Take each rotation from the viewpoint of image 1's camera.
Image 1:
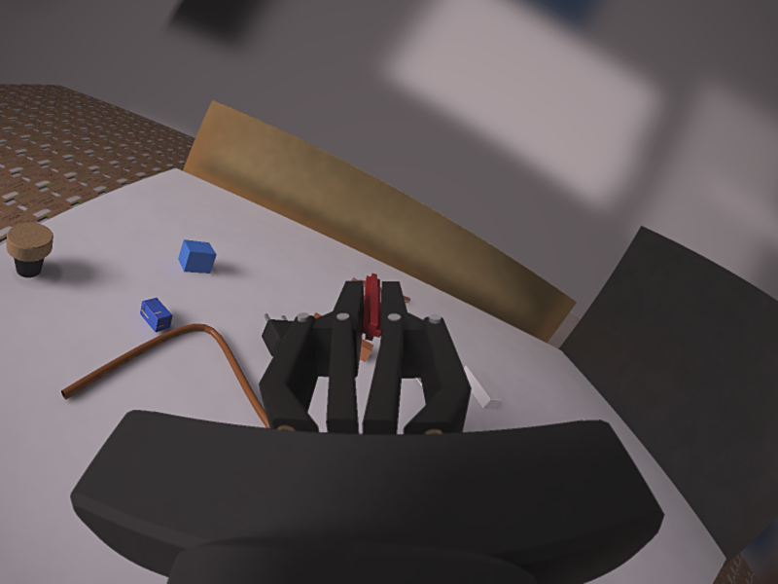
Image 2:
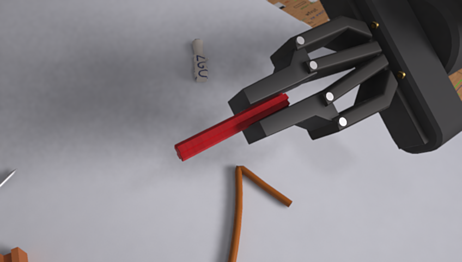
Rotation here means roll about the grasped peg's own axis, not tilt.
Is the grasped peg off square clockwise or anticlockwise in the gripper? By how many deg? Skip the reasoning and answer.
16.7° clockwise
